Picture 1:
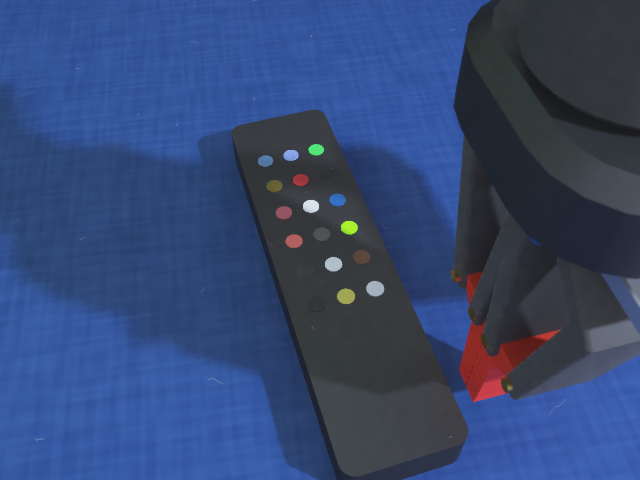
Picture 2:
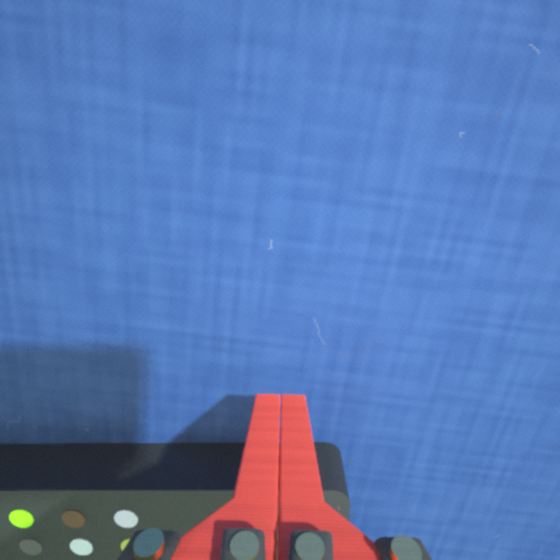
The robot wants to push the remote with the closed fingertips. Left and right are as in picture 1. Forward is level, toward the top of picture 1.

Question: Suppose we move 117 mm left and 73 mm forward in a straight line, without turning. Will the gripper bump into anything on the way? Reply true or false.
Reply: true
